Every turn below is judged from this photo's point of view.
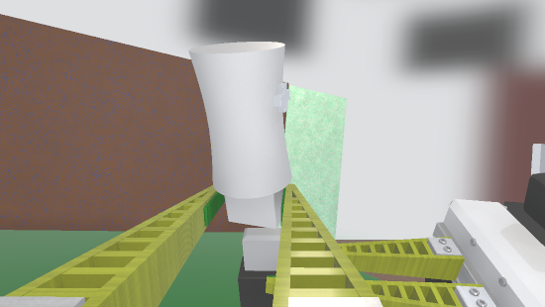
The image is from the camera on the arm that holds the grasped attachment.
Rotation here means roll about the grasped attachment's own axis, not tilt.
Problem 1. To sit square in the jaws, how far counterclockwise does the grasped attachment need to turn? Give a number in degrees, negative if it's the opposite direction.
18
